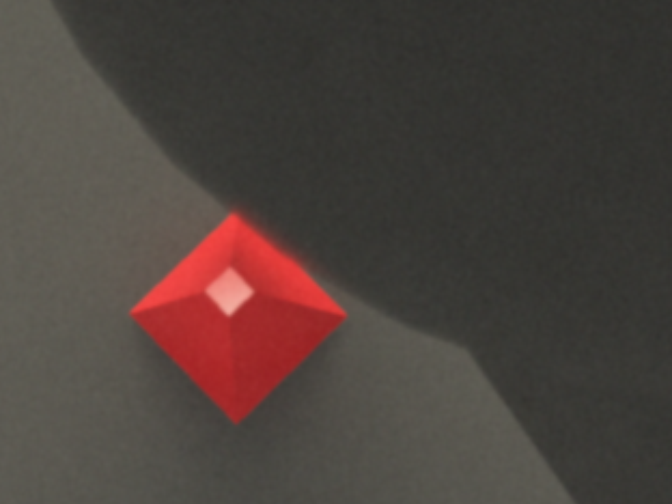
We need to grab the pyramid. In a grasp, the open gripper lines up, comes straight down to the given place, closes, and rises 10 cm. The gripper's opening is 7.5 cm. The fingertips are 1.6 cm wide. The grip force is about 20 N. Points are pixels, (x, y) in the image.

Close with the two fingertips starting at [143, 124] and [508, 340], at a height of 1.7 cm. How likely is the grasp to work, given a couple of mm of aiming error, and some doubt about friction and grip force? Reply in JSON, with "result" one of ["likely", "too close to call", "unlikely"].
{"result": "unlikely"}
